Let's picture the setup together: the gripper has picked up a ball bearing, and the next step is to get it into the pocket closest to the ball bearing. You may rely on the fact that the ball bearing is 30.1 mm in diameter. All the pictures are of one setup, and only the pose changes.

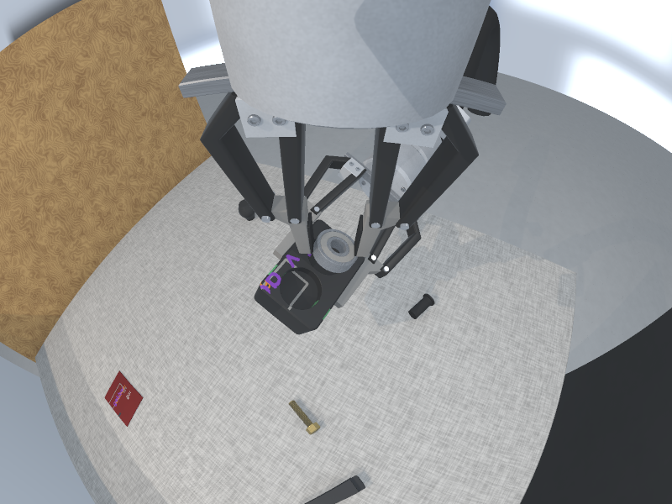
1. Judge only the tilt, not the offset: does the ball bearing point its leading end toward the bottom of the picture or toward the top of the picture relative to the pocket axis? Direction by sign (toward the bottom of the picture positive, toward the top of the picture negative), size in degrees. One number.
15
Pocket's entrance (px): (327, 255)
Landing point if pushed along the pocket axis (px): (324, 262)

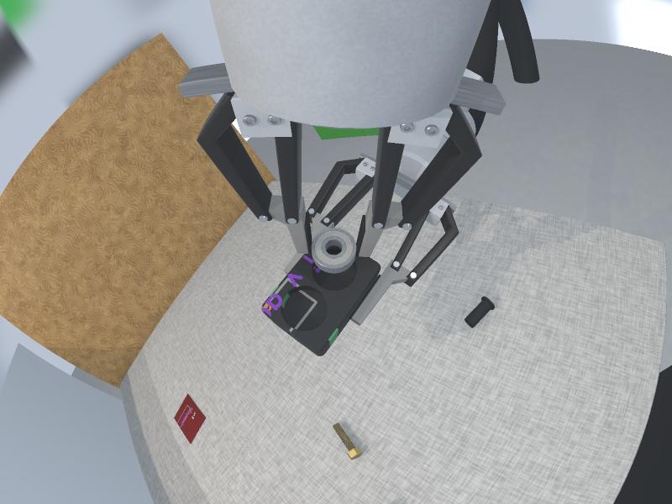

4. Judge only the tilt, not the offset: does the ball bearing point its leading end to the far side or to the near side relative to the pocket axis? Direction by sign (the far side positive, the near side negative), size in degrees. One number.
0
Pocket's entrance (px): (334, 268)
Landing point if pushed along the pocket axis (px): (333, 253)

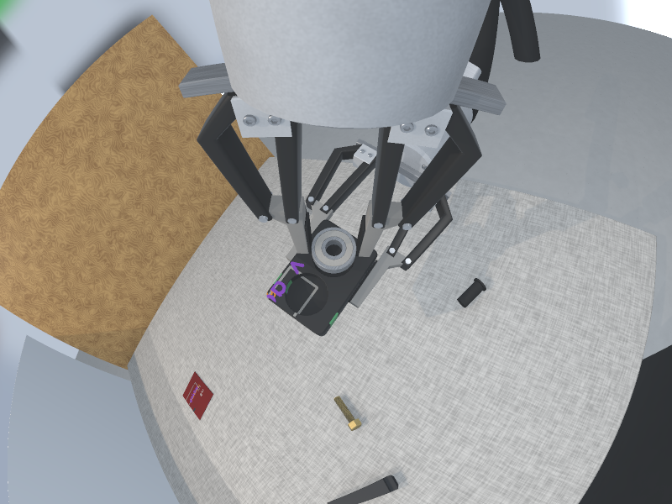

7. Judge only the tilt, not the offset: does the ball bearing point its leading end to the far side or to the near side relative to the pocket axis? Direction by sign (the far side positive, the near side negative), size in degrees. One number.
0
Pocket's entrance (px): (333, 256)
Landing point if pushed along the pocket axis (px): (333, 256)

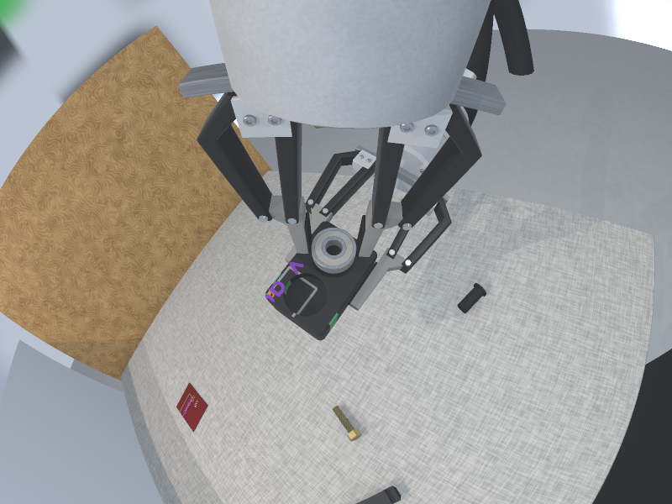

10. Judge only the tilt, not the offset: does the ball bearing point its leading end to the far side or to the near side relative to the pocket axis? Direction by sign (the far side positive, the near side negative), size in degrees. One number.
0
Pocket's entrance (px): (333, 257)
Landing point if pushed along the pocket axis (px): (333, 257)
